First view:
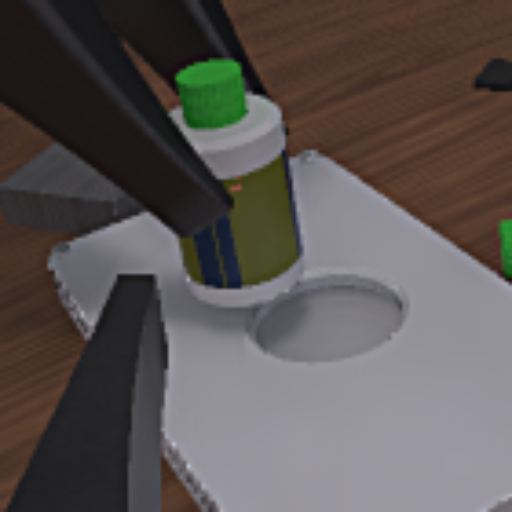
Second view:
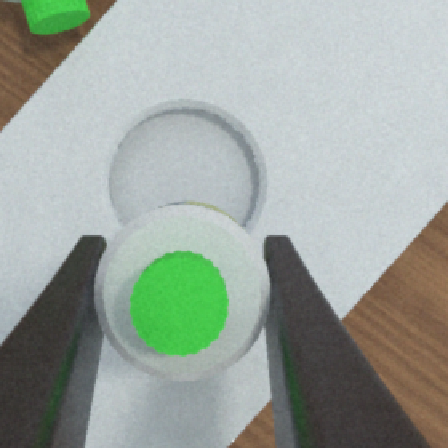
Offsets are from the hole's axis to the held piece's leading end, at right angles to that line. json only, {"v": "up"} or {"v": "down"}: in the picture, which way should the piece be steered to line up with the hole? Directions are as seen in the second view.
{"v": "up"}
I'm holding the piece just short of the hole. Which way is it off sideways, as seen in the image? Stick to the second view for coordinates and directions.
Right.
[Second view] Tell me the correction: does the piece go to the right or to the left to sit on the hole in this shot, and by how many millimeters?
To the left, 1.8 millimeters
